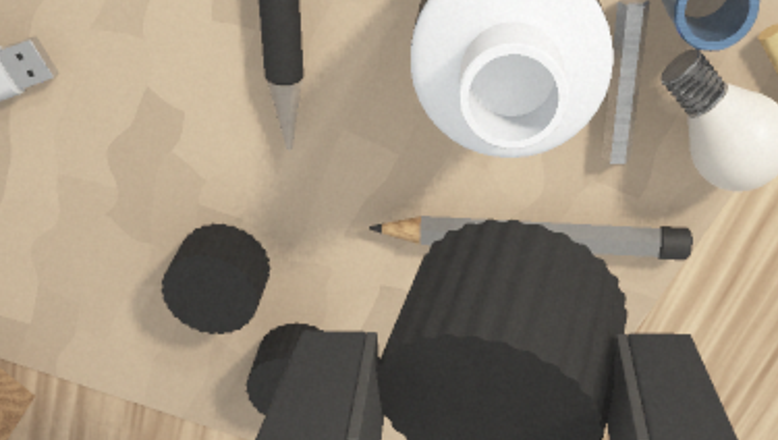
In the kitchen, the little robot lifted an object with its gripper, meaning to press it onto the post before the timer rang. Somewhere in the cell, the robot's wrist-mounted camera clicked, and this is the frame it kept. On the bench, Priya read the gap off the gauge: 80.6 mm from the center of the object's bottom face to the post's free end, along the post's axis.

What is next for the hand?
Tilt the object's back end 14.9° right and 12.5° towards the camera, pivoting on its leading end. Shift the object 0.6 mm right and 0.8 mm away from the camera. Then slide it straight on.
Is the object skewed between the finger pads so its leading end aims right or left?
right
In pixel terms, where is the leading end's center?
(521, 300)
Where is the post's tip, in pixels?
(513, 98)
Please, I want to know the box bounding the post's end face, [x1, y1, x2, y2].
[460, 46, 566, 148]
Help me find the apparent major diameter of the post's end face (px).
106
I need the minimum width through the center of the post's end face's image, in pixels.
101
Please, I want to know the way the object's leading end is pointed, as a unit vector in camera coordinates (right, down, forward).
[0.24, -0.73, 0.64]
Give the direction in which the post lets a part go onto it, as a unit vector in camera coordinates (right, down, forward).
[0.00, -0.58, 0.82]
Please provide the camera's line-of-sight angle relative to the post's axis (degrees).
21.3
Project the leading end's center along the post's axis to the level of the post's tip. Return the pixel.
(510, 95)
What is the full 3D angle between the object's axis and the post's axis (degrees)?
19.3
